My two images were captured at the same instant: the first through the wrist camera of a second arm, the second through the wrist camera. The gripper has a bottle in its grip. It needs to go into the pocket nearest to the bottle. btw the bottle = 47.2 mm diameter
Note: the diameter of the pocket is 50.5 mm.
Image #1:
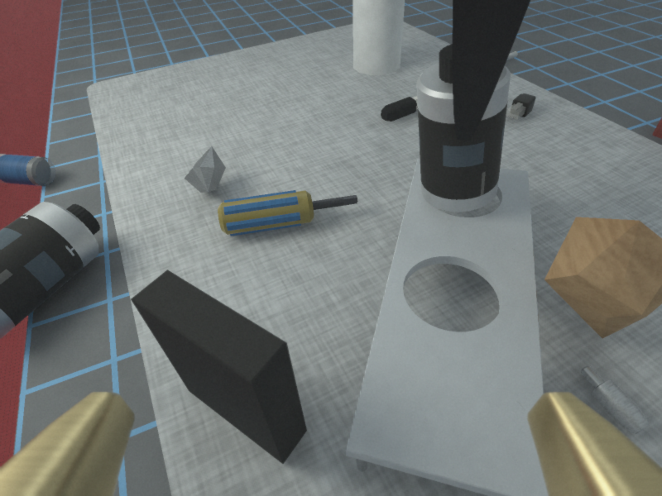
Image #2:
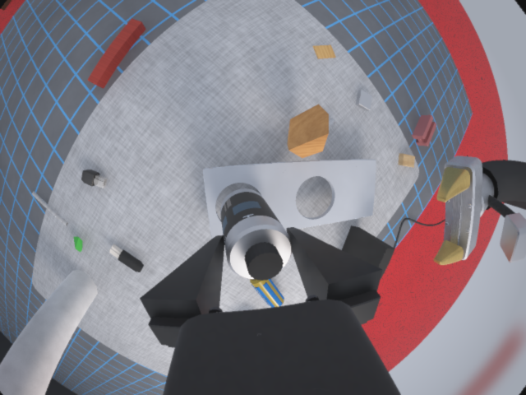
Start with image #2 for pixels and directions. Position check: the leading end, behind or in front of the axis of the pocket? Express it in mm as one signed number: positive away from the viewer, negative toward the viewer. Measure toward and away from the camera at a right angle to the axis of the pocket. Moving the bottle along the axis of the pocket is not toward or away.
+3.4
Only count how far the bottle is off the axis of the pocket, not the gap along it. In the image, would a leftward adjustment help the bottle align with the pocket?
Yes
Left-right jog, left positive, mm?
2.0 mm
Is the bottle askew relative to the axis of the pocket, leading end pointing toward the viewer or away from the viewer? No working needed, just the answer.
toward
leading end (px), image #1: (458, 190)
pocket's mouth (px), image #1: (462, 192)
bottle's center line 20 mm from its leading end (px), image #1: (459, 164)
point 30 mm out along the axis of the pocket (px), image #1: (470, 153)
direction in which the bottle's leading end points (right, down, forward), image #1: [0.18, 0.70, 0.69]
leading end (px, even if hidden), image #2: (243, 210)
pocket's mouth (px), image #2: (240, 207)
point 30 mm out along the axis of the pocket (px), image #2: (243, 216)
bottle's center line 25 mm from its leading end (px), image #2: (247, 221)
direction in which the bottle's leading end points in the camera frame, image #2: [-0.23, -0.37, 0.90]
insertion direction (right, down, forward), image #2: [-0.21, -0.24, 0.95]
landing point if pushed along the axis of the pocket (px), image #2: (243, 209)
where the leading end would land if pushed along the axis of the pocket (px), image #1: (457, 194)
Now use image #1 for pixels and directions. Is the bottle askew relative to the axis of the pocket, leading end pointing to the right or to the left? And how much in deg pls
8° right
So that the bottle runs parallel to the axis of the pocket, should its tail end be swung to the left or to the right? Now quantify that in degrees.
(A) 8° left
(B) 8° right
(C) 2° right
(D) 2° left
B
